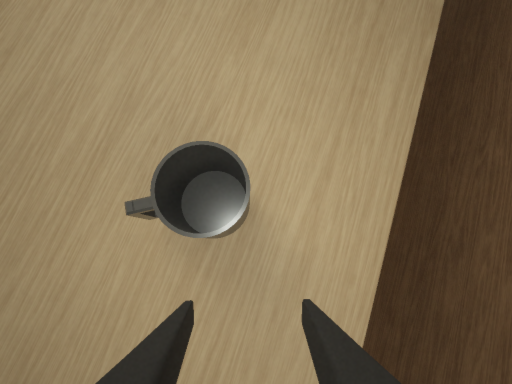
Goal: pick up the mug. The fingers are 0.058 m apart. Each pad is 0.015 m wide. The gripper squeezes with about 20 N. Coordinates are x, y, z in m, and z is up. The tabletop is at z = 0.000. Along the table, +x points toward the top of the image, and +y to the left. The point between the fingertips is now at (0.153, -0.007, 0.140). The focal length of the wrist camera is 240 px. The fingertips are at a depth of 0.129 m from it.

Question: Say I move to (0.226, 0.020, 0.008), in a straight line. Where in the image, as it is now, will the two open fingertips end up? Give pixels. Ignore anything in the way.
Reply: (199, 207) and (250, 207)

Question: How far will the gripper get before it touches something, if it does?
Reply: About 0.069 m

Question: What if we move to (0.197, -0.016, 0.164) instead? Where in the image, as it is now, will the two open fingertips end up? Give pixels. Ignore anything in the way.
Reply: (205, 226) and (327, 226)

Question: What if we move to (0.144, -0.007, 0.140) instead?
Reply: (192, 329) and (302, 328)

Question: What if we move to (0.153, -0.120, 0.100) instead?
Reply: (366, 294) and (446, 293)

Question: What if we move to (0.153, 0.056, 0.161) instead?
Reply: (37, 327) and (171, 325)
